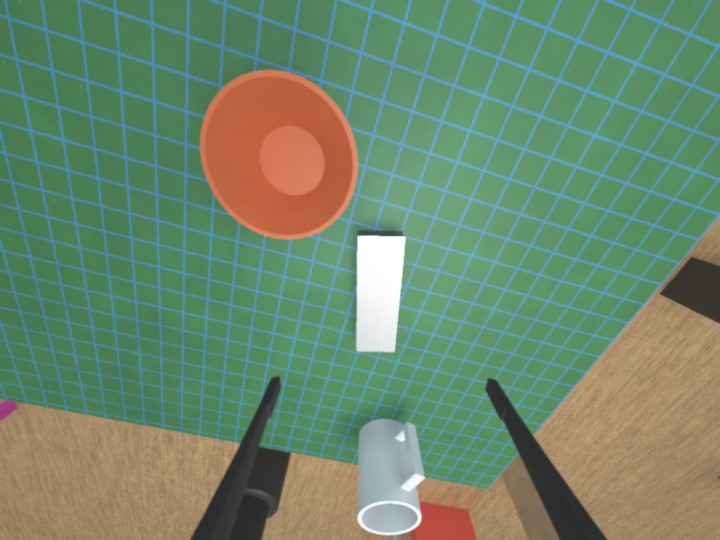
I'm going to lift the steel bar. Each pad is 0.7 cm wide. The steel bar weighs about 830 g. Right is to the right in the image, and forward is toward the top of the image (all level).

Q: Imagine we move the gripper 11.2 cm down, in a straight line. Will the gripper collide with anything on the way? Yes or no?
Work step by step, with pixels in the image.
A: Path of the gripper's tip: (383, 382) to (373, 276)
Height above the table: 15.8 cm to 4.6 cm
Nothing is in the way.
Answer: No

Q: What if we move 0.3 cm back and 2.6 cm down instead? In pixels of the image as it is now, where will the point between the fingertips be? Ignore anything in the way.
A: (379, 347)

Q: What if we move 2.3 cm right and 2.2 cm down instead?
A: (424, 350)
